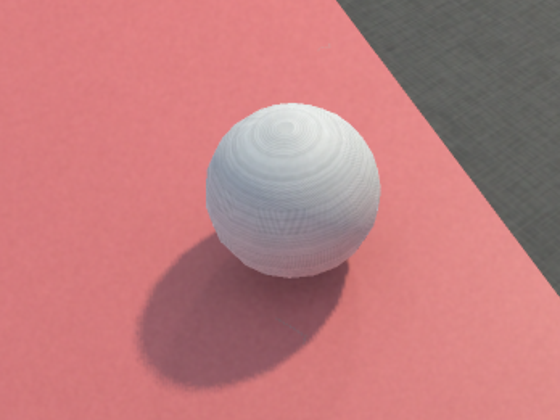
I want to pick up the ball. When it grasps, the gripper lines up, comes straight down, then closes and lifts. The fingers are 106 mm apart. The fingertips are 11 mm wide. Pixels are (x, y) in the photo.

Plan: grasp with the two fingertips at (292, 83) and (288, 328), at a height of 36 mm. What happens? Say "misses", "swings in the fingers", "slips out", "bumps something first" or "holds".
holds
